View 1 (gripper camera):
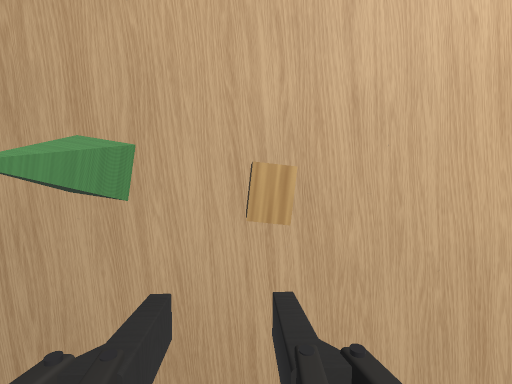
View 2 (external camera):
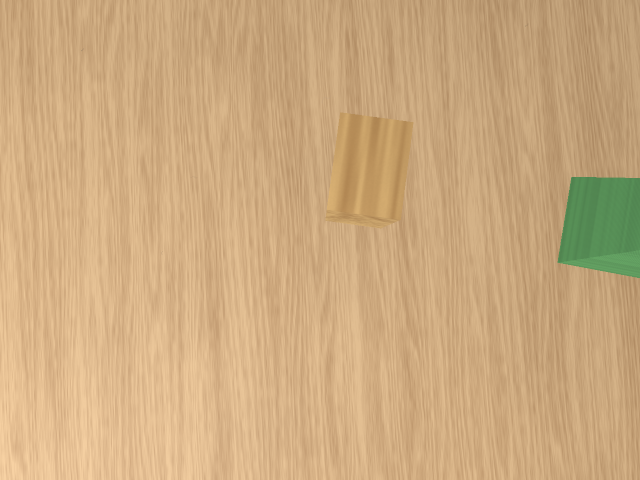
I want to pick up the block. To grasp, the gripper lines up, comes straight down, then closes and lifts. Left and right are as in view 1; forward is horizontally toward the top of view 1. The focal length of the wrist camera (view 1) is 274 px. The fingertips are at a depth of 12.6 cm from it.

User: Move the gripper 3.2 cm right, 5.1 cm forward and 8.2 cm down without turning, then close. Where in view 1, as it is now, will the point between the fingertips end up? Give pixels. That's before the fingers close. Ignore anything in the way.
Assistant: (273, 193)

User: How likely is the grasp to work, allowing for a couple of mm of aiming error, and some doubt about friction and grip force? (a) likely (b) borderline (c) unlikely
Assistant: a
